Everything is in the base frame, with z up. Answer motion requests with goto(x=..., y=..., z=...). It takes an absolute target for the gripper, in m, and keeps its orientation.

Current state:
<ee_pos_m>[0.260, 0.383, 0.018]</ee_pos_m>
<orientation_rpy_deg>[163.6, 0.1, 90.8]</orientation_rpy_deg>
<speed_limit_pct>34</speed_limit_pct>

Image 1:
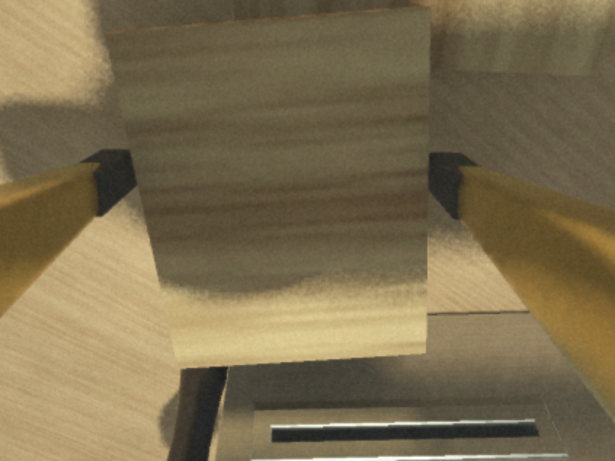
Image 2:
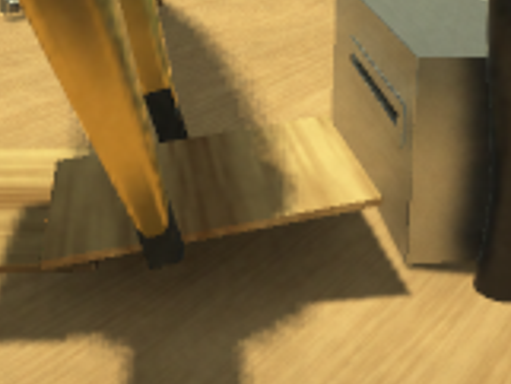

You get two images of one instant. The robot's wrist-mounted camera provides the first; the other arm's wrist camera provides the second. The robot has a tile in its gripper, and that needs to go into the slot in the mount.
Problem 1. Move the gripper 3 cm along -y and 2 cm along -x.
goto(x=0.240, y=0.353, z=0.018)
